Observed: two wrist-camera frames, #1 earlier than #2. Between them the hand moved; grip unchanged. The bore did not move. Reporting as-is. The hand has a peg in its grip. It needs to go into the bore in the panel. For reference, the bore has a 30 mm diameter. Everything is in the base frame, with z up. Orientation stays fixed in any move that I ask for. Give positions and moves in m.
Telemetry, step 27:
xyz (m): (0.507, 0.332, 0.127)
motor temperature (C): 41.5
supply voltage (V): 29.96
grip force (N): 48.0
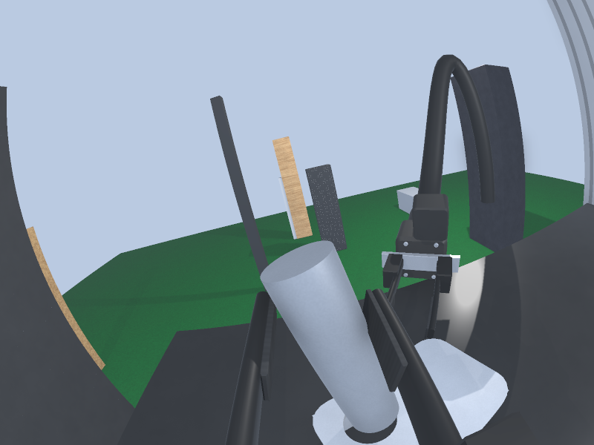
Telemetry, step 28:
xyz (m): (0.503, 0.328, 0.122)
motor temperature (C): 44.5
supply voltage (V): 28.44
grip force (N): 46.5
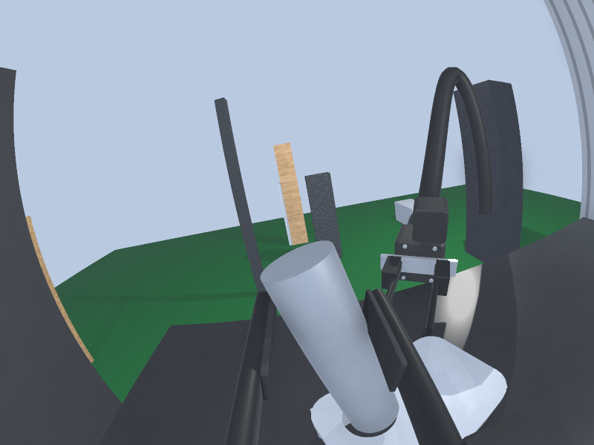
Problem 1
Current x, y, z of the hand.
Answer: (0.503, 0.328, 0.122)
